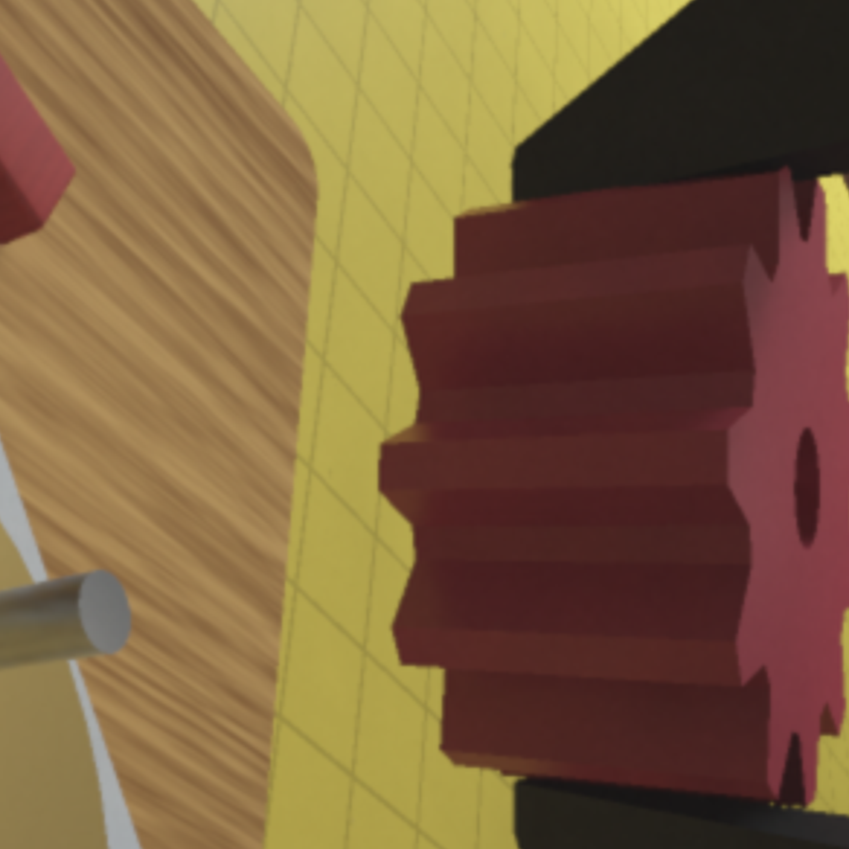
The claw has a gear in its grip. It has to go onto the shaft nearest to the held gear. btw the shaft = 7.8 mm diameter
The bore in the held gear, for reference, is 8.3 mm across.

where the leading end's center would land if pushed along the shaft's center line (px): (108, 575)
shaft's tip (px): (105, 611)
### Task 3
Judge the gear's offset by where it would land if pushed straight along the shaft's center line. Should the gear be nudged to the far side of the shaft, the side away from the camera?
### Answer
No
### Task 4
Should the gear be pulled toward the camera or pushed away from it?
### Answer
pulled
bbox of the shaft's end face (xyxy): [79, 569, 130, 653]
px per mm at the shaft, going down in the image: 10.9
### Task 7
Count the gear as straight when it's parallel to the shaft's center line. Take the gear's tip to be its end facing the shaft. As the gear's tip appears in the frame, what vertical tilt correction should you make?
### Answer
Tip tilted down
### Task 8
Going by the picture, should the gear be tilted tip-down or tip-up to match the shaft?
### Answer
tip-down
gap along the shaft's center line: 38 mm
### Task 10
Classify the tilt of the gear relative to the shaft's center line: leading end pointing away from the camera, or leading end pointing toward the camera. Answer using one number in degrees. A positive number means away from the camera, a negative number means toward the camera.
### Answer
0
